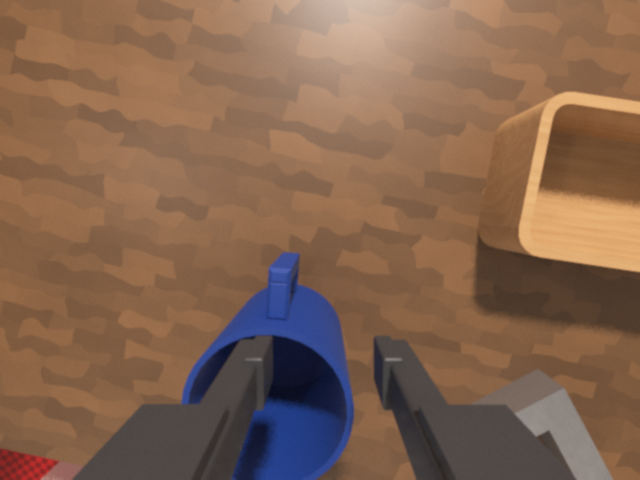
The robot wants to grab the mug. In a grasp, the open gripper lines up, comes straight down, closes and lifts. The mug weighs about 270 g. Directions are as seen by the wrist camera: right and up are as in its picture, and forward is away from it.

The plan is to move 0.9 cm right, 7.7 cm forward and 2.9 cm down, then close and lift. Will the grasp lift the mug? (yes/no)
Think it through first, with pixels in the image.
Open fingertips: (303, 358) and (367, 358)
Their height above the table: 5.3 cm
Way in: clear.
The fingers overlap it by 4.6 cm from their tips.
Width at the pads: 0.5 cm
Once gripped, the pads press on it head-on.
Weight: about 270 g
Center of mass: (282, 351), 4.1 cm horizontally from the middle of where it's gripped
The pads can hold that.
Answer: yes
